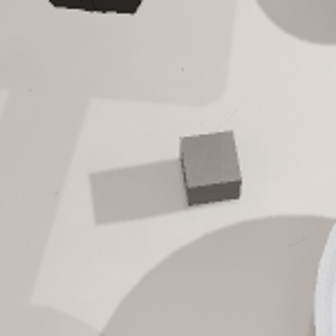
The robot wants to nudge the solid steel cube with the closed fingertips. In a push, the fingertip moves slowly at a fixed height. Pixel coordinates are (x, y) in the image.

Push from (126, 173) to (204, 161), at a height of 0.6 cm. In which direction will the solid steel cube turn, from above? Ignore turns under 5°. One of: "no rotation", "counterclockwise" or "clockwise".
clockwise
